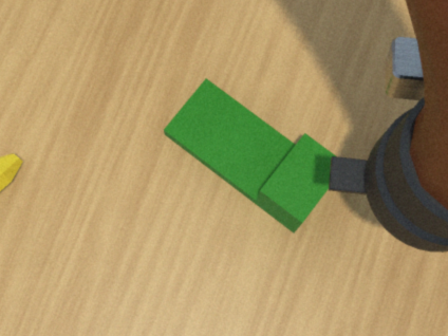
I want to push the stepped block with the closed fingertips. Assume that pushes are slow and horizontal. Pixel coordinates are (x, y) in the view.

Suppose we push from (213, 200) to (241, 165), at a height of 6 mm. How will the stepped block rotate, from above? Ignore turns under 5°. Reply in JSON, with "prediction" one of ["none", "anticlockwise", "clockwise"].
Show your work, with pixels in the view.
In the view, it goes mostly up.
The center of mass is at (270, 166). Projected to the push's height, it's at (269, 170).
The push's line passes left of the center of mass.
Pushing up, left of the center of mass, turns it clockwise.
Answer: {"prediction": "clockwise"}
